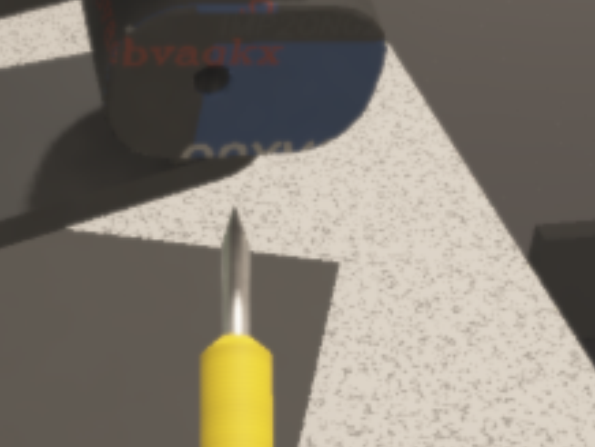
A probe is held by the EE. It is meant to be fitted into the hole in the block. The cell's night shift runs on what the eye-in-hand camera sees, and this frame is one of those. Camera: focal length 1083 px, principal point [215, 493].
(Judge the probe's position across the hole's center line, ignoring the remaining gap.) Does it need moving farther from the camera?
No.
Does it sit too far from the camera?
Yes.
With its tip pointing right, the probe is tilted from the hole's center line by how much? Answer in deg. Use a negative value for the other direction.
+13
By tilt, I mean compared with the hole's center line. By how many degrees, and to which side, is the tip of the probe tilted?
13° to the right
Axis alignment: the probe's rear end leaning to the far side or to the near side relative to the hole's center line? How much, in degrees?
far side, 4°
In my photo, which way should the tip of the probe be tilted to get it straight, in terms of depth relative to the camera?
Away from the camera
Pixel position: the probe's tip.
[234, 208]
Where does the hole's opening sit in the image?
[212, 82]
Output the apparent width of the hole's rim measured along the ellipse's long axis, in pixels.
39 px
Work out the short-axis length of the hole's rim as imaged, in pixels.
28 px
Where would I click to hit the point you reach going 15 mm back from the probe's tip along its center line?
[235, 336]
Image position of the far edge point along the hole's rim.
[216, 96]
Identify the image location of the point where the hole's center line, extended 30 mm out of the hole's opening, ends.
[281, 334]
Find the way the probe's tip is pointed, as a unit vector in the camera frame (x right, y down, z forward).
[0.00, -0.95, 0.32]
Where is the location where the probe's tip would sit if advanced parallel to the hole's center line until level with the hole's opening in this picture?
[222, 164]
